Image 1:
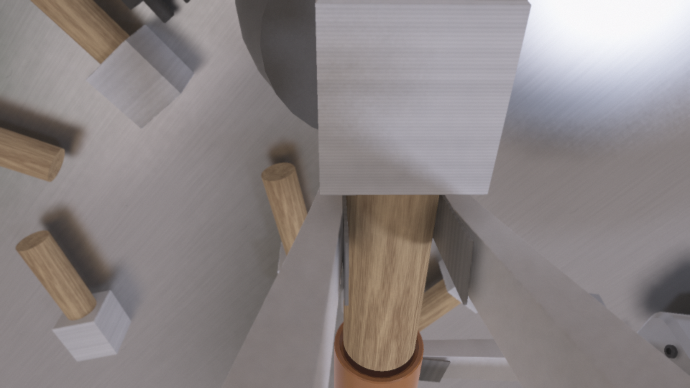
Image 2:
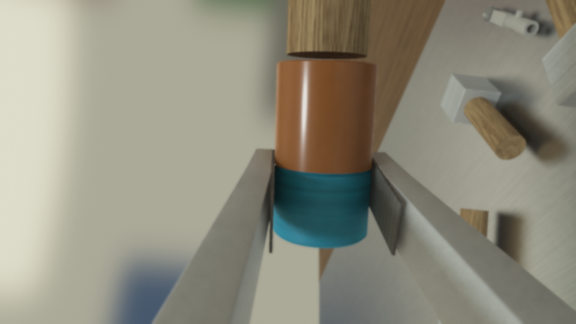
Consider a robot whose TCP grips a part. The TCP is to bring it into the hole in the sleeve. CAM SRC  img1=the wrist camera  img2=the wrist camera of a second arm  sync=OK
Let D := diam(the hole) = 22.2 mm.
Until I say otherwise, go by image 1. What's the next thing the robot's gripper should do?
It's lined up and straight, so guide it straight in.
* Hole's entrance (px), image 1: [378, 342]
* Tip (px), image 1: [379, 338]
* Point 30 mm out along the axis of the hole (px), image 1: [385, 272]
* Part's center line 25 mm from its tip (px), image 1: [384, 280]
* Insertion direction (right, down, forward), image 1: [-0.01, 0.80, 0.60]
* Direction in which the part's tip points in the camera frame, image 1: [-0.01, 0.80, 0.60]
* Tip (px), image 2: [326, 55]
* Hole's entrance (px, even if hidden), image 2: [327, 63]
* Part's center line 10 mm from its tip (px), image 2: [328, 16]
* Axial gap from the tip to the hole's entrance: 2.2 mm
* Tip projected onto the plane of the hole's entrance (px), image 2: [326, 63]
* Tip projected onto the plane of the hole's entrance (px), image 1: [378, 343]
